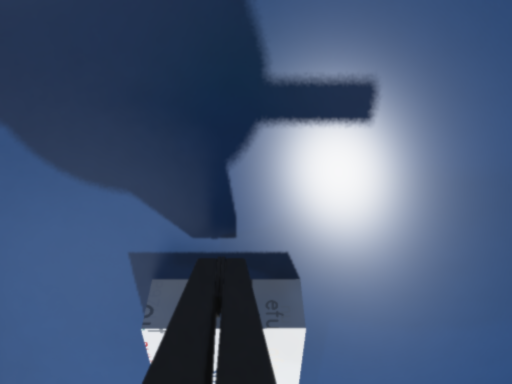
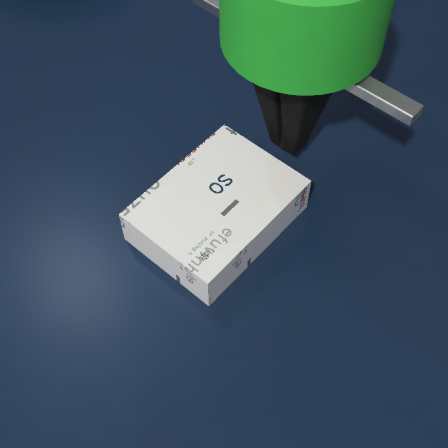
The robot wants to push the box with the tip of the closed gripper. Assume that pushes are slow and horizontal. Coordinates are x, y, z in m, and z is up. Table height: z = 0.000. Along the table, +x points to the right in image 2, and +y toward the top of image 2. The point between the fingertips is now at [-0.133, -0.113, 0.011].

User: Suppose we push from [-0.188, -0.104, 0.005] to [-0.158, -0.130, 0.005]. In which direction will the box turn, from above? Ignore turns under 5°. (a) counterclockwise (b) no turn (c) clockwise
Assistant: c
